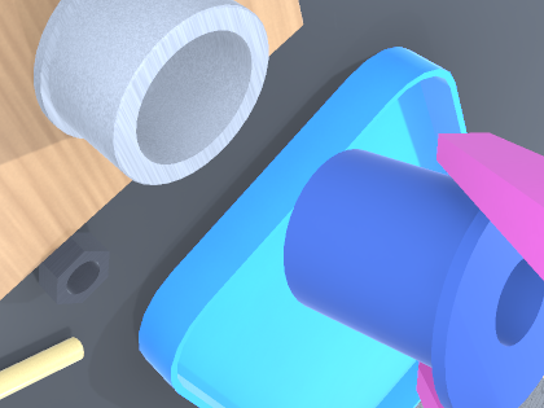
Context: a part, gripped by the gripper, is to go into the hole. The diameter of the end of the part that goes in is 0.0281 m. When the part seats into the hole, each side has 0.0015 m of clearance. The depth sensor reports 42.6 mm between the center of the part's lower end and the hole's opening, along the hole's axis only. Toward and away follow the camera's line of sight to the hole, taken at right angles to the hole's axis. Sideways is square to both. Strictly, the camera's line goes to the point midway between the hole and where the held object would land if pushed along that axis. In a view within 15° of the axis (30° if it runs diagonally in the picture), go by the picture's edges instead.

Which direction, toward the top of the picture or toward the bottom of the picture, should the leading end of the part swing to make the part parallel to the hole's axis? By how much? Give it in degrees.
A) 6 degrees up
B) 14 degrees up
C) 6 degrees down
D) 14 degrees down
B
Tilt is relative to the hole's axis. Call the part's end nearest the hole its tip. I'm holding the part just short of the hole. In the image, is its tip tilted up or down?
Down
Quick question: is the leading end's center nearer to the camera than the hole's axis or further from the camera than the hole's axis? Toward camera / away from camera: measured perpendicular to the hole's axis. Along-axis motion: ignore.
Nearer
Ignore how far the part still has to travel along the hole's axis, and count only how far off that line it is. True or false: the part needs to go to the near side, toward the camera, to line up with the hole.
False
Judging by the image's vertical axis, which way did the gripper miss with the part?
Down
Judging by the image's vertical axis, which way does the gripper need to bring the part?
Up
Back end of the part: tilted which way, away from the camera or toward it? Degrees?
Toward the camera, 12°
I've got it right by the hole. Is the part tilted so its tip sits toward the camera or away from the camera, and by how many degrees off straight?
Tip away from the camera, 12°
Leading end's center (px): [339, 229]
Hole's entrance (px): [196, 99]
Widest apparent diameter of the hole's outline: 153 px
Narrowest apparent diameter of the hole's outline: 87 px
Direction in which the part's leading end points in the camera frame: [-0.61, -0.20, 0.77]
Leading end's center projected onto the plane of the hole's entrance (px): [174, 105]
